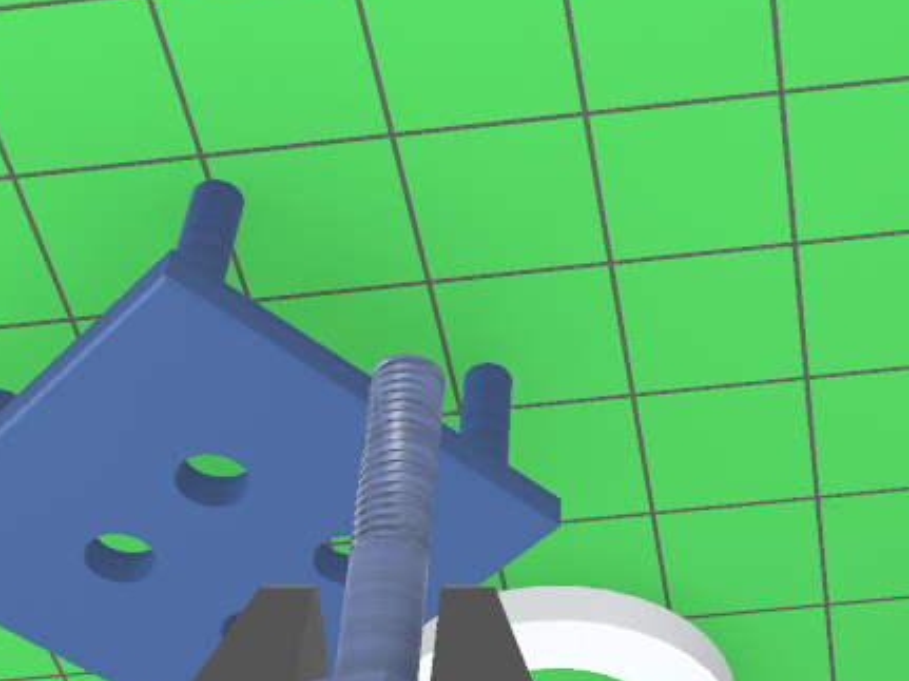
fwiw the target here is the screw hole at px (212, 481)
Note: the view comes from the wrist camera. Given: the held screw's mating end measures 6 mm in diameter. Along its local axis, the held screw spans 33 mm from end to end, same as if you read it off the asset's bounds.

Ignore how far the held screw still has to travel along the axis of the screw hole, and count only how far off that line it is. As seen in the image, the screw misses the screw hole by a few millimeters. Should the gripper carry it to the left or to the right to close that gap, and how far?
To the left, 15 mm
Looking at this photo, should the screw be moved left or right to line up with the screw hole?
It should be moved left.
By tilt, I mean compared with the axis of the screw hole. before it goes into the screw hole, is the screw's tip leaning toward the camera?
yes
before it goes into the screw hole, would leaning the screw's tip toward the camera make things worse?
yes
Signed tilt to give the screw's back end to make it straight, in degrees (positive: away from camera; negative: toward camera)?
-8°
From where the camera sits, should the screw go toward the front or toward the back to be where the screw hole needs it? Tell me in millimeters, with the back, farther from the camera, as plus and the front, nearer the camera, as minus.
+26 mm
